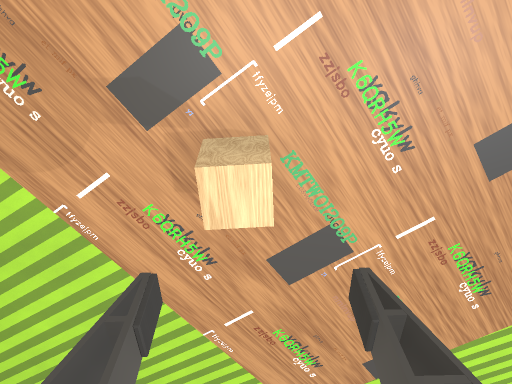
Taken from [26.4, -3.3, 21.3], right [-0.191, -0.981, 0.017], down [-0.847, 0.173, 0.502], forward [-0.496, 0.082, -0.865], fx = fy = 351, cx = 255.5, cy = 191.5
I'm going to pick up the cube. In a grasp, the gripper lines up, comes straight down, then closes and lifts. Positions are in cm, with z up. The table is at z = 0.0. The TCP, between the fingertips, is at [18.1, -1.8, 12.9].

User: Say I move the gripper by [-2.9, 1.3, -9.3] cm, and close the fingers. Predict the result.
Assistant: It's held firmly, and lifts cleanly.
